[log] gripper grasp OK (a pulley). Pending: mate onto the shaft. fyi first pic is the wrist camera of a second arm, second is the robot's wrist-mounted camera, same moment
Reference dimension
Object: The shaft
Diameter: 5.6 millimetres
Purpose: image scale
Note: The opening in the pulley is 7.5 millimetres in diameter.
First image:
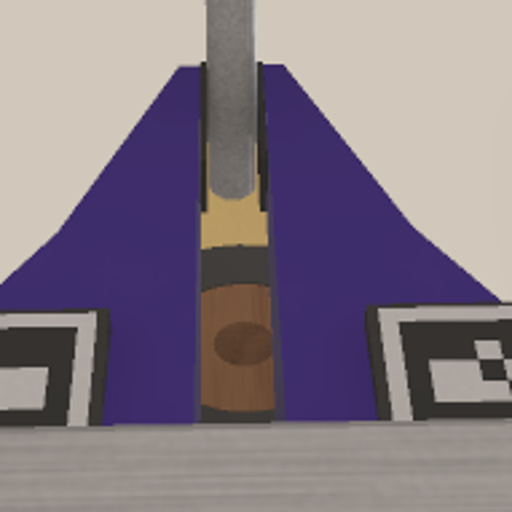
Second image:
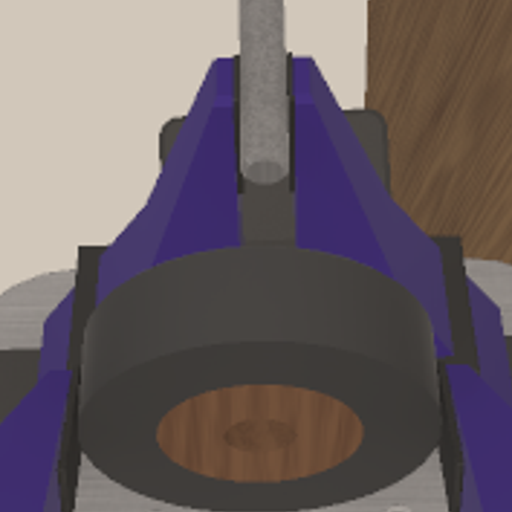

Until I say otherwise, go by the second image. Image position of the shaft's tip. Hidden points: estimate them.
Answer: [265, 172]
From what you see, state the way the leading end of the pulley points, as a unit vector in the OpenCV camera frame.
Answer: [-0.02, -0.79, 0.61]
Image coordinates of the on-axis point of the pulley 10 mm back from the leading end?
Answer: [259, 423]
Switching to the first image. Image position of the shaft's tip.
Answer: [232, 188]
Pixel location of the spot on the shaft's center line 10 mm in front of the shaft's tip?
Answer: [233, 256]
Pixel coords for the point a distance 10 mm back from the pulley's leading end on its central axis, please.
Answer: [244, 403]
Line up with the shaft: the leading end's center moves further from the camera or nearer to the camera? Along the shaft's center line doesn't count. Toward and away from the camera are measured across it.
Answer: Further
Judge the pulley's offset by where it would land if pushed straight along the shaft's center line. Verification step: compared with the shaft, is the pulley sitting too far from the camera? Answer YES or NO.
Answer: NO
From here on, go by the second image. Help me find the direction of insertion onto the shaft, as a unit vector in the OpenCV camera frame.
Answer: [-0.02, -0.81, 0.59]
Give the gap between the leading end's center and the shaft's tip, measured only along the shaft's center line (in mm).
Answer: 18.6
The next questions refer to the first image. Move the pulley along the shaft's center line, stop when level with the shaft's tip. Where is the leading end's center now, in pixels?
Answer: [243, 218]
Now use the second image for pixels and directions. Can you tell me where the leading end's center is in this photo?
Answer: [258, 341]
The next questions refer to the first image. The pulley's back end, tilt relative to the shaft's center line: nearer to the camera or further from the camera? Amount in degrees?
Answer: 2° further
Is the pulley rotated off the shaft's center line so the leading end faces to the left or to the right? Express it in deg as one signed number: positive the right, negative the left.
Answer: 0
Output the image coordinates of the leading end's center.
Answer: [244, 343]
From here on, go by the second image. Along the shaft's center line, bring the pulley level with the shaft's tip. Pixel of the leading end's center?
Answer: [256, 201]
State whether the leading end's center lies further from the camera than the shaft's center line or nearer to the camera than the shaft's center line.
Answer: Further
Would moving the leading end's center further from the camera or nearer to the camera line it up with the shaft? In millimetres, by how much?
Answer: 5.7 mm nearer
